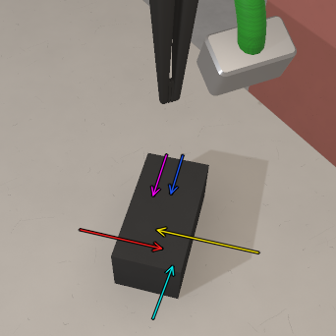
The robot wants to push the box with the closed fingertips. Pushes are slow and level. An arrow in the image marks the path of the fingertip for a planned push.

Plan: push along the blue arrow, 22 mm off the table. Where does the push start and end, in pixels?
From (182, 155) to (171, 193)

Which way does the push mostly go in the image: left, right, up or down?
down

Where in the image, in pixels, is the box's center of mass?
(162, 223)

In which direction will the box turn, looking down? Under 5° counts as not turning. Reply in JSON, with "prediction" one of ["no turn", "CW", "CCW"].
{"prediction": "no turn"}
